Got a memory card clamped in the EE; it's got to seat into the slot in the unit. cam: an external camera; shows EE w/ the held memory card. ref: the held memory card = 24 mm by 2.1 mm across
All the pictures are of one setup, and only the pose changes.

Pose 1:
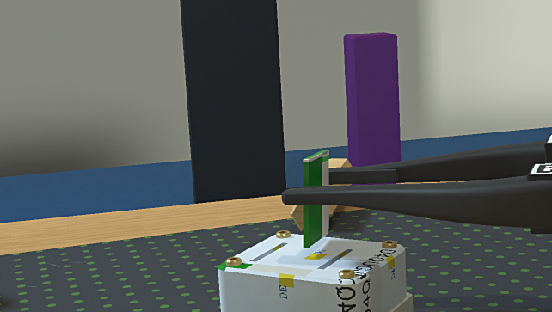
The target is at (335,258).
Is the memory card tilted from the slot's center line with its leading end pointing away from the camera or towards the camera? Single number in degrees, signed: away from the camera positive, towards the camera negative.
-2
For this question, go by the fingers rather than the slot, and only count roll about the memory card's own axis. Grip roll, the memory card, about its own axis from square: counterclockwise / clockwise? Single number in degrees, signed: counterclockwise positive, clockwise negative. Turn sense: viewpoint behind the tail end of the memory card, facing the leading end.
0
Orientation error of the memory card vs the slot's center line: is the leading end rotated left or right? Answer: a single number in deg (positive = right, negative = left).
-3
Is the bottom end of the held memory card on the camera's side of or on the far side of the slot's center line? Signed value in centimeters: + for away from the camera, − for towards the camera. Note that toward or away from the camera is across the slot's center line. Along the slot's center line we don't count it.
1.44
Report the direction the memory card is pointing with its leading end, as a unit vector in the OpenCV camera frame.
[0.00, 0.99, 0.14]

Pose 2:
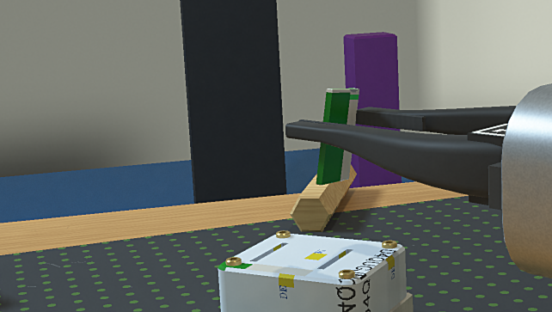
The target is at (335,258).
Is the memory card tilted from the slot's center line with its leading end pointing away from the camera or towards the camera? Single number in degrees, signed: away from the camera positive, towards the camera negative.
-4
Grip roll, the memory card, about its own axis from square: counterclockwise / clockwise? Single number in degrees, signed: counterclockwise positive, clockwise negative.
21
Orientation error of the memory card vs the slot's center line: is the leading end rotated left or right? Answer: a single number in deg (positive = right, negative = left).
-9
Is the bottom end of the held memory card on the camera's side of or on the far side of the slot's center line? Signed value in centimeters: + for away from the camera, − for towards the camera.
-0.55
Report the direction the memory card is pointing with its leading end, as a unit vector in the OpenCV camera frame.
[-0.11, 0.99, 0.11]

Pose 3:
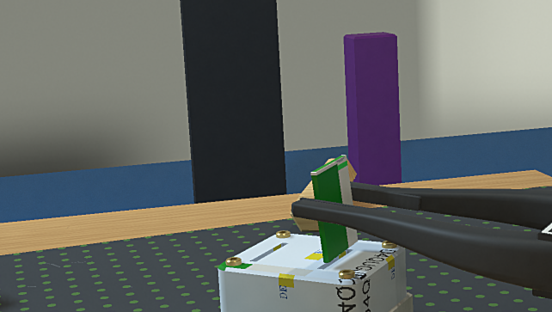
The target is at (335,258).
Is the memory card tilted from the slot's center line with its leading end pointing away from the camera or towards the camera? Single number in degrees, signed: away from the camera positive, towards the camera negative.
0
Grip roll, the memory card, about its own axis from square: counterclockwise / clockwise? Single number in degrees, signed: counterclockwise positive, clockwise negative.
0
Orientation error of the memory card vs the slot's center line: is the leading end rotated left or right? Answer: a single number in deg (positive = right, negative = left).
5
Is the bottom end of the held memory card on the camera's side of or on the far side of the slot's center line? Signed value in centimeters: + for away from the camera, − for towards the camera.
-0.11
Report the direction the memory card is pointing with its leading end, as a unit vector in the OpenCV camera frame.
[0.14, 0.97, 0.18]

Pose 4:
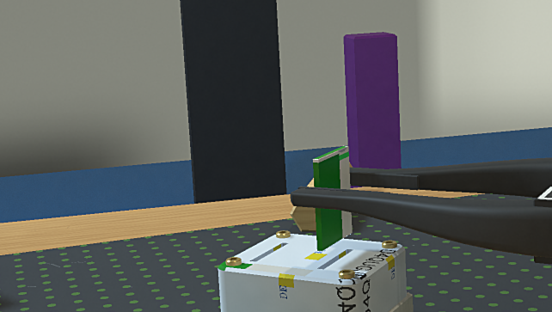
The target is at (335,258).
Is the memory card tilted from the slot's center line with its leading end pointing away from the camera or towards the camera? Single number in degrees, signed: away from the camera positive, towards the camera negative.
0
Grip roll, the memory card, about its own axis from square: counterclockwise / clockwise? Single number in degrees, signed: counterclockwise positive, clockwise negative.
0
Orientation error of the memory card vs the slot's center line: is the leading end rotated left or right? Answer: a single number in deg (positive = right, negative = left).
0
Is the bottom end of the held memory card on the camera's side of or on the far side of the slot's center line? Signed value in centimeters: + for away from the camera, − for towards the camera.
0.00
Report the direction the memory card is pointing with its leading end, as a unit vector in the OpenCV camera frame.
[0.05, 0.98, 0.18]

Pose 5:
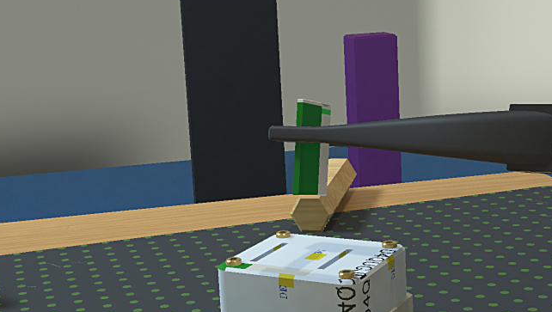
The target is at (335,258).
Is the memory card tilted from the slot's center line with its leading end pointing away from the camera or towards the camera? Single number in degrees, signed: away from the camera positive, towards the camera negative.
-12
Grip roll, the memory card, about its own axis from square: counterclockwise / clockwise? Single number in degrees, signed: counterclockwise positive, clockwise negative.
5
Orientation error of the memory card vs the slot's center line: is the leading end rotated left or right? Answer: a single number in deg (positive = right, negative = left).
-5
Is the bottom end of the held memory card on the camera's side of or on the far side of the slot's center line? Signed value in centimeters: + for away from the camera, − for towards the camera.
-0.60
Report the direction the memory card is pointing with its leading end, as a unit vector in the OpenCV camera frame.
[-0.05, 1.00, -0.03]

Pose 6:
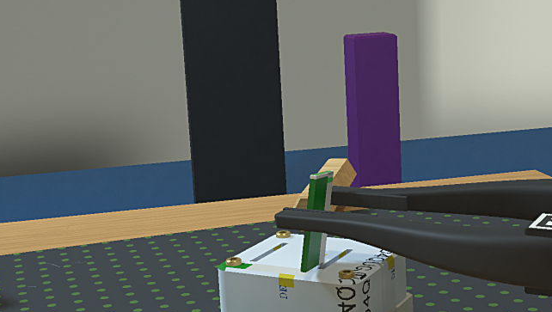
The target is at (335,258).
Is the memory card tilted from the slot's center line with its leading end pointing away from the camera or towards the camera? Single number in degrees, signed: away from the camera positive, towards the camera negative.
-7
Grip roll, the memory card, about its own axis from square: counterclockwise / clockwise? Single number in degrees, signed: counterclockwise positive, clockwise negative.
12
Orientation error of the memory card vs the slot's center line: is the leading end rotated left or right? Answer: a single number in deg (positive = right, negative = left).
-9
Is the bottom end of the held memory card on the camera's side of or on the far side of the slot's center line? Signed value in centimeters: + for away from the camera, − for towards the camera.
-1.44
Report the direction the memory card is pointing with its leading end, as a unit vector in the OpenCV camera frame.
[-0.10, 0.99, 0.07]
